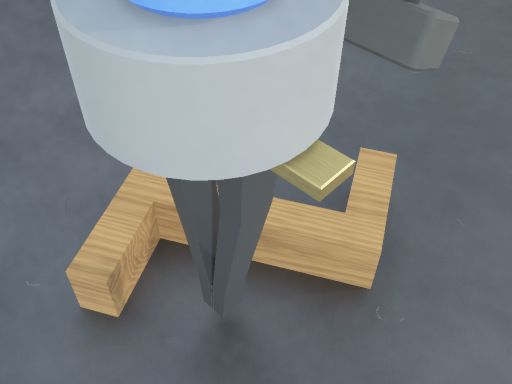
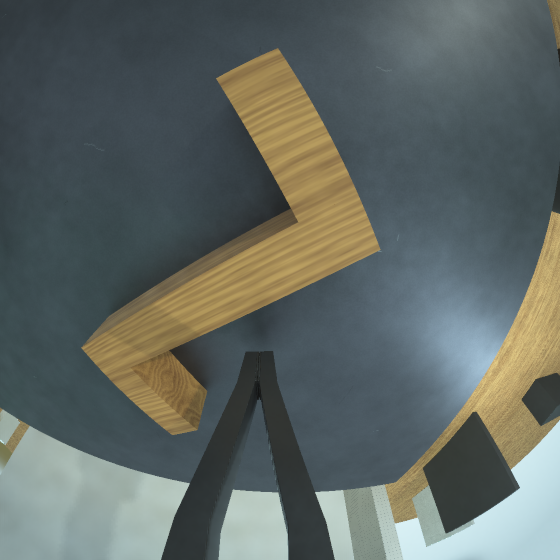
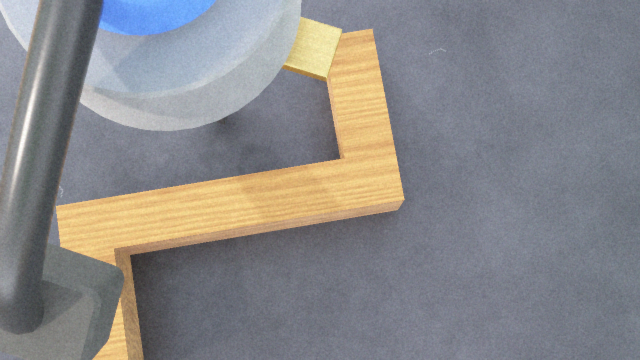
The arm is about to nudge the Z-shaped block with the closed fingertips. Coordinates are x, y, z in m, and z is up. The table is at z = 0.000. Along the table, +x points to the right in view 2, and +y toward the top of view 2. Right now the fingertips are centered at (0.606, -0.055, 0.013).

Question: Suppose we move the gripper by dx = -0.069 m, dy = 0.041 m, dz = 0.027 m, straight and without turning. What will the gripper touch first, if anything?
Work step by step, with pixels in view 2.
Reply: Path of the gripper's tip: (260, 361) to (87, 320)
Height above the table: 0.013 m to 0.040 m
After 0.034 m, a finger hits the Z-shaped block at (173, 347).
Answer: The Z-shaped block

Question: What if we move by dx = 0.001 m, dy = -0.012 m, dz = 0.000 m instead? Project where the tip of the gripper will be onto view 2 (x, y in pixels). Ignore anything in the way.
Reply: (262, 377)
